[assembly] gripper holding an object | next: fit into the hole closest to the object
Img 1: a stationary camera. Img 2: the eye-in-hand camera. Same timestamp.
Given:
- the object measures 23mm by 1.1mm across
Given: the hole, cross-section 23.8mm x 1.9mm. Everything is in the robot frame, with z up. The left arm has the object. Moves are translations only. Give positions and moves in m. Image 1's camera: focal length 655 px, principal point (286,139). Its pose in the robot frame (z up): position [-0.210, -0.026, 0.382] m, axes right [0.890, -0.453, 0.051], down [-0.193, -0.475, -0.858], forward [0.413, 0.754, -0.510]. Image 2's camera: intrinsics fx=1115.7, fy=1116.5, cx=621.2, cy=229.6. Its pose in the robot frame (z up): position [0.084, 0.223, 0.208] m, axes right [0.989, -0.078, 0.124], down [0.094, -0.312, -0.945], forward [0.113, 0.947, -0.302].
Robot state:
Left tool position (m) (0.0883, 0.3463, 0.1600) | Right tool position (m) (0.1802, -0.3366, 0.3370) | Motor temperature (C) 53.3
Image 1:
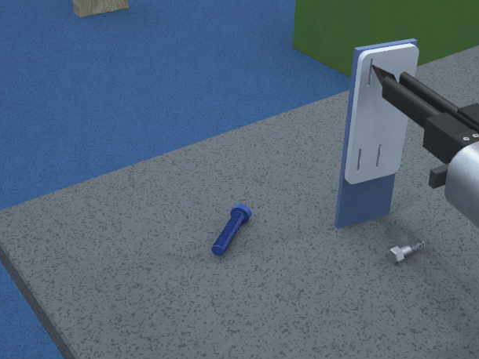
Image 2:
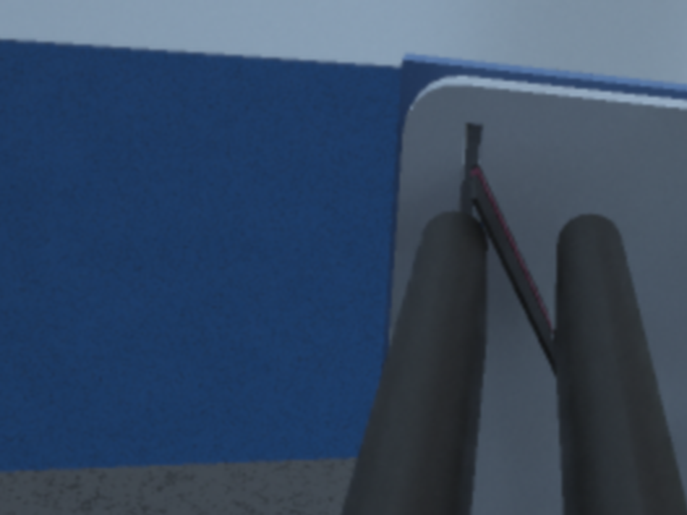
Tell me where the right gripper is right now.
(0.1802, -0.3366, 0.3370)
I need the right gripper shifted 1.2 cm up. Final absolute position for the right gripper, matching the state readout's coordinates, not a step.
(0.1802, -0.3366, 0.3490)
